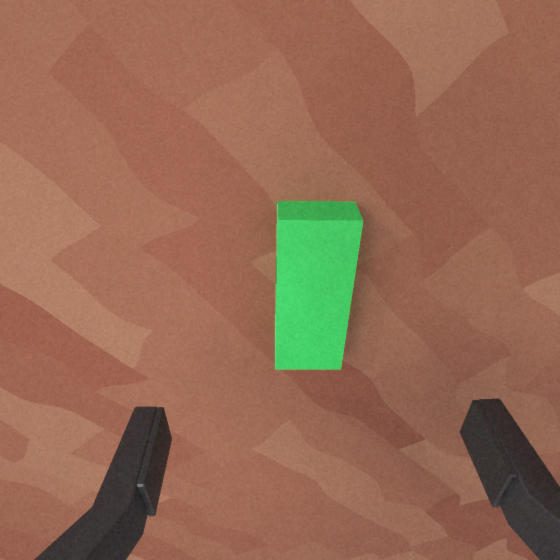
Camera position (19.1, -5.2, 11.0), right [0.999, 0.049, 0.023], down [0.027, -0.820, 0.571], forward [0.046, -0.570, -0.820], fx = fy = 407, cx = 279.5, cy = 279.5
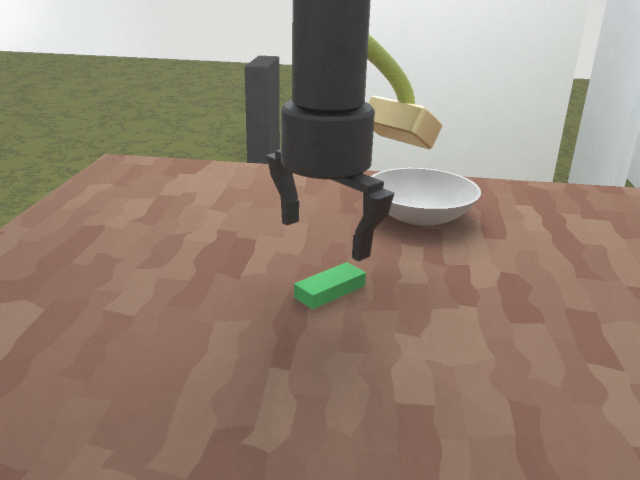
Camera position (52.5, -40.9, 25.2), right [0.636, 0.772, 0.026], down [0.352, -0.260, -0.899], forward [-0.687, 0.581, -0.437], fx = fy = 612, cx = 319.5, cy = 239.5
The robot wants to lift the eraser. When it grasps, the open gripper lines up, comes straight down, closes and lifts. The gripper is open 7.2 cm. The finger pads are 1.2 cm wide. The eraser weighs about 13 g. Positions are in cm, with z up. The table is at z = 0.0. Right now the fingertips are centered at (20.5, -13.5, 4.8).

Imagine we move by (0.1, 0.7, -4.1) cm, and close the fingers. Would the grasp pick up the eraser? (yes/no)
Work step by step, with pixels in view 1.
Open fingertips: (195, 296) and (424, 292)
Their height above the table: 0.7 cm
Way in: clear.
The fingers overlap it by 0.5 cm from their tips.
Width at the pads: 2.2 cm
Once gripped, the pads press on it head-on.
Weight: about 13 g
Center of mass: (311, 292), 0.0 cm horizontally from the middle of where it's gripped
The pads can hold that.
Answer: yes
